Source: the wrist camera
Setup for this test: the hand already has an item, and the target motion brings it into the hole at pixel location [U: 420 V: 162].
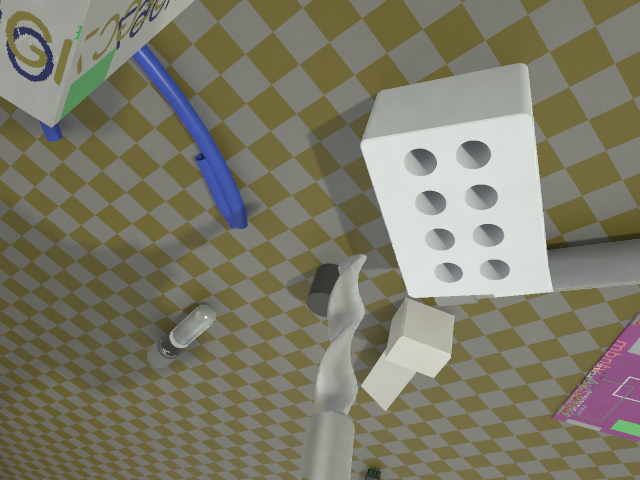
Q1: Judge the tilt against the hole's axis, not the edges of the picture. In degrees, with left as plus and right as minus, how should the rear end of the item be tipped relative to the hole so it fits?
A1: +5.8°
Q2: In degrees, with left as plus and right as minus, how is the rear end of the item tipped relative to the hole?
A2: -5.8°
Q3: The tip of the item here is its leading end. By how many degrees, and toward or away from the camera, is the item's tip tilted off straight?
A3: 5.2 degrees, away from the camera.
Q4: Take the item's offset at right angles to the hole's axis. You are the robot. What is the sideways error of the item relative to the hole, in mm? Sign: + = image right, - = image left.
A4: -12 mm
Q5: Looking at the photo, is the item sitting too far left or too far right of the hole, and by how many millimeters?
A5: Too far left, 12 mm
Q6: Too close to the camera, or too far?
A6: Too far.
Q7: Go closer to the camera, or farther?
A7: Closer.
